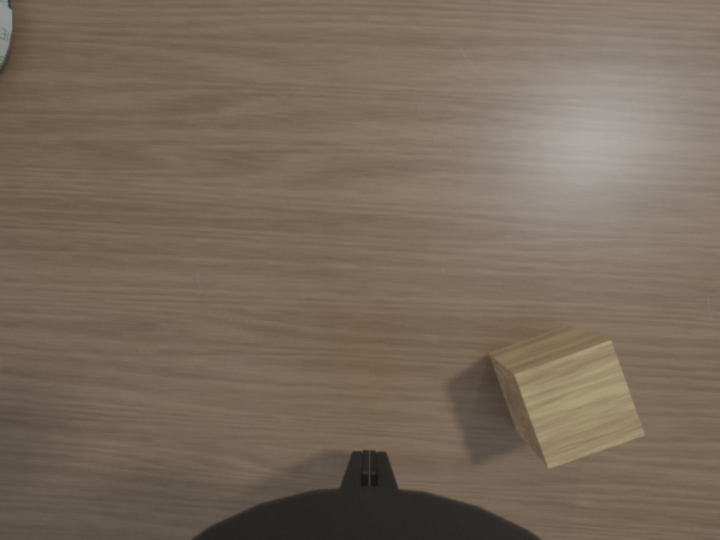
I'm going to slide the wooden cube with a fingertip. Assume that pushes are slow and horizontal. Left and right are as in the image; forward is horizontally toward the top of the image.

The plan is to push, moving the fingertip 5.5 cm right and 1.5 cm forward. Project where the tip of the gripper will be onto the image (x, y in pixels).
(536, 428)

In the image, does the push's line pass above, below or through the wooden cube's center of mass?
Below it

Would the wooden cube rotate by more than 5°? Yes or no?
Yes
